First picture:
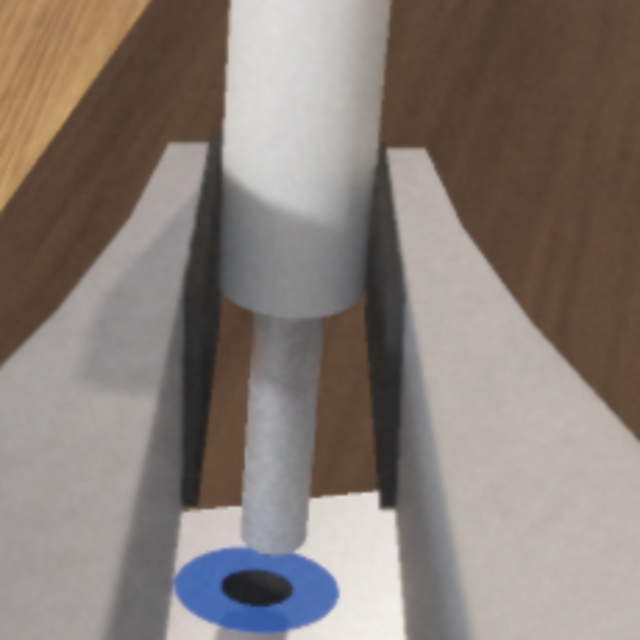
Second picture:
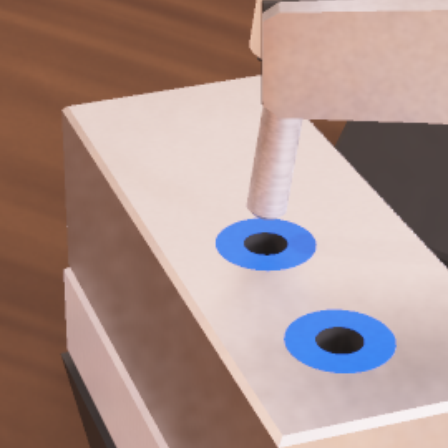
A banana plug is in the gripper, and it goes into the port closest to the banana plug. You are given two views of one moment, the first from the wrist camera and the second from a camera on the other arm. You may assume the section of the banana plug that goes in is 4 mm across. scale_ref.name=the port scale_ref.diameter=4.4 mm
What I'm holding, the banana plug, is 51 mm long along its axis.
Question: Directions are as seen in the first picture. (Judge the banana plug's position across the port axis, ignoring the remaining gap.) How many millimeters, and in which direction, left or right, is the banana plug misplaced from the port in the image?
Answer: 1 mm, right
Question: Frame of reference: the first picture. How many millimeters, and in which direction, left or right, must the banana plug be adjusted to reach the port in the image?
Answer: 1 mm, left
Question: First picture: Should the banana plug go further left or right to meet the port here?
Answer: left
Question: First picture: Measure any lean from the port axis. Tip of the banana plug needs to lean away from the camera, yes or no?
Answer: No
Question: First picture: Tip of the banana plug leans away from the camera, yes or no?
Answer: Yes
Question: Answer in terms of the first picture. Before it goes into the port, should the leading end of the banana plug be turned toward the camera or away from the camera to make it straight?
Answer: toward
